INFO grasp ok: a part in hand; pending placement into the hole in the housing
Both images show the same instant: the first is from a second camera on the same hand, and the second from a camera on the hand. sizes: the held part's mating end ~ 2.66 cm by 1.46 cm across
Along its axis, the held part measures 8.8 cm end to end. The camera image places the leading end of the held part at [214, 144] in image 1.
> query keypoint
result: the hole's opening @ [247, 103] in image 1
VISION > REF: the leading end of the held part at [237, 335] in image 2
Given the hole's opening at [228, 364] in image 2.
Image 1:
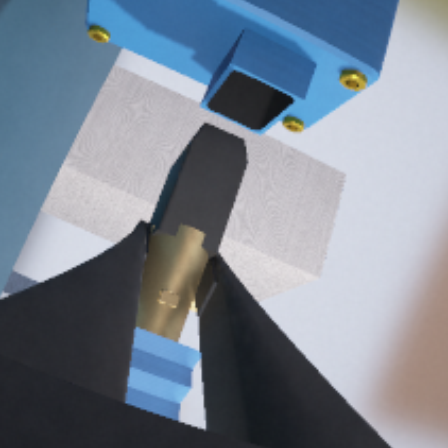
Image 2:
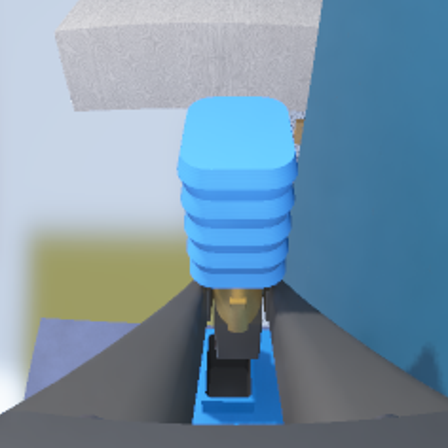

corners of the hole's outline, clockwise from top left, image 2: [208, 333], [250, 334], [251, 398], [205, 397]
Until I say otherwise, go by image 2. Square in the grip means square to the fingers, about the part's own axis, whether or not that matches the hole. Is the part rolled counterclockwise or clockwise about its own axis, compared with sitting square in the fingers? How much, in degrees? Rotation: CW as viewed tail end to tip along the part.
0°
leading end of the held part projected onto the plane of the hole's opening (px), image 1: [230, 105]
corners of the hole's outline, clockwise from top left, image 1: [233, 68], [297, 99], [258, 132], [204, 107]
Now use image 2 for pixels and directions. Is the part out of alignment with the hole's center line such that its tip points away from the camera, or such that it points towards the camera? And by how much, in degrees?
5° away
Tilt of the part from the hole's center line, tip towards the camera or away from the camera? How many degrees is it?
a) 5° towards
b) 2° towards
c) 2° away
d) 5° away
d
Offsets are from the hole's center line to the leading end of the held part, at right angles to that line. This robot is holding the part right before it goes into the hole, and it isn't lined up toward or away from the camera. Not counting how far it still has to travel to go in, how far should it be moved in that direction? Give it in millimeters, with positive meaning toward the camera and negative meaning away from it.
+5.8 mm
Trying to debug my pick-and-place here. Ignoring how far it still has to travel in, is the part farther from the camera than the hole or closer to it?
Farther
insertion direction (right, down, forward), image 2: [-0.02, 0.73, 0.69]
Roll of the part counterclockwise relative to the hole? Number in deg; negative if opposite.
0
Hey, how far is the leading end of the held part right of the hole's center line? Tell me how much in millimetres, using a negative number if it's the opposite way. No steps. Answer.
3.1
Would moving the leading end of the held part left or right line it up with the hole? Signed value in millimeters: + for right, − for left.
-3.1
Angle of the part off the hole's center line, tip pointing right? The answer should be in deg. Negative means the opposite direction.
1
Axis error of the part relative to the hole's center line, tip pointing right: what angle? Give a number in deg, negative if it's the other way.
1
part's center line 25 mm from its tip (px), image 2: [237, 296]
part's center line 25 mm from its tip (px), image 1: [182, 232]
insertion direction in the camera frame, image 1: [0.38, -0.90, 0.21]
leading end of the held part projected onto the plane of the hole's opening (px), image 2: [237, 352]
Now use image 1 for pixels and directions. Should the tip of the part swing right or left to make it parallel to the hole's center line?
right
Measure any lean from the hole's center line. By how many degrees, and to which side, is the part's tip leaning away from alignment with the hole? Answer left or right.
2 degrees, left
